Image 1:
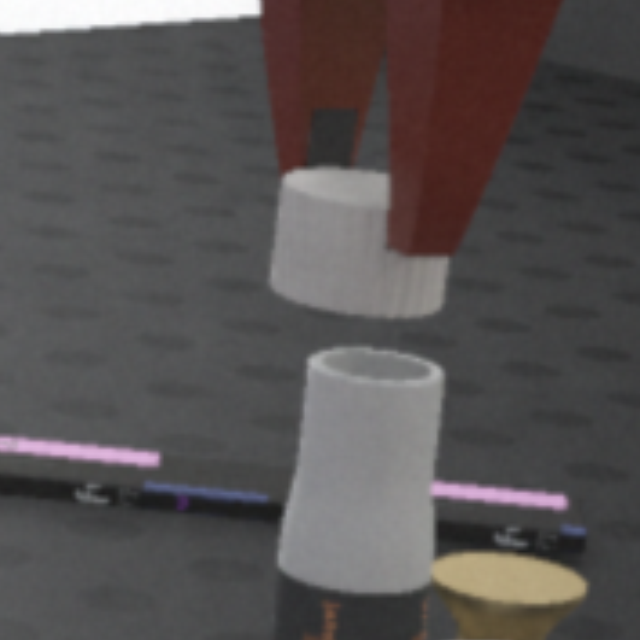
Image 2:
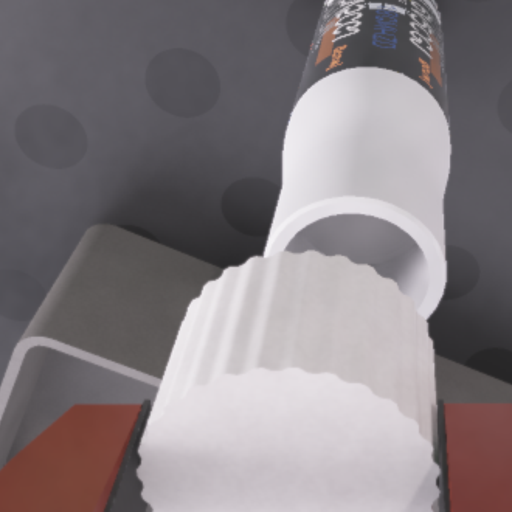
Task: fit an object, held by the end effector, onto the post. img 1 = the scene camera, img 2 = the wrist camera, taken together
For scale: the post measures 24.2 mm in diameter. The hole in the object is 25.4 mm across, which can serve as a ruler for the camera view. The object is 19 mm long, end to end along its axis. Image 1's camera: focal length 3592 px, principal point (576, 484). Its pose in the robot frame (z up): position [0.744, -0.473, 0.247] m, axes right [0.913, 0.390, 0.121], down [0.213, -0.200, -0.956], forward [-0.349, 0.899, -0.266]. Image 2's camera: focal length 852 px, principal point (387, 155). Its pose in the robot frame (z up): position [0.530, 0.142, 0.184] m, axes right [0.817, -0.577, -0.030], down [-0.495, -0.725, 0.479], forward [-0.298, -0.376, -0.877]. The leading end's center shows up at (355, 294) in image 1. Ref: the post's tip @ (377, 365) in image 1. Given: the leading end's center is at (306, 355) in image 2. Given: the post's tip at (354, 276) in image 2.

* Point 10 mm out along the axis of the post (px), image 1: (383, 311)
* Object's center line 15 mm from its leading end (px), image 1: (366, 212)
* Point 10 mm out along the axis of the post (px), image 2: (348, 326)
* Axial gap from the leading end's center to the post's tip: 11.9 mm
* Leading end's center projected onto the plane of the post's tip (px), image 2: (316, 294)
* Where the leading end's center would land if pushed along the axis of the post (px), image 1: (348, 358)
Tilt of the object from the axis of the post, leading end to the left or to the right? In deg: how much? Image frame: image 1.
Left, 1 degree
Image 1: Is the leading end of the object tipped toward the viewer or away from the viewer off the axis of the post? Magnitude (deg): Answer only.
Away, 1 degree
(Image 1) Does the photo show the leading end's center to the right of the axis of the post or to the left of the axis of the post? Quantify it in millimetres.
Left, 5.1 mm
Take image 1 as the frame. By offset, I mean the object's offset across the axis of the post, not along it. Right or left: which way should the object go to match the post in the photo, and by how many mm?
Right, 5.1 mm
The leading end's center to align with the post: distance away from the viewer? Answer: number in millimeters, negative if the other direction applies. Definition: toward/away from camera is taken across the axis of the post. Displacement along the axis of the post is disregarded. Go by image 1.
-2.9
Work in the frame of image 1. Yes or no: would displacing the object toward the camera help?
Yes
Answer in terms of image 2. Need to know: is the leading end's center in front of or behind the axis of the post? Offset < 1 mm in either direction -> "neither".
Behind
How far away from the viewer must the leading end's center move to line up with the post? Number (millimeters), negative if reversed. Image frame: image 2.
-3.7
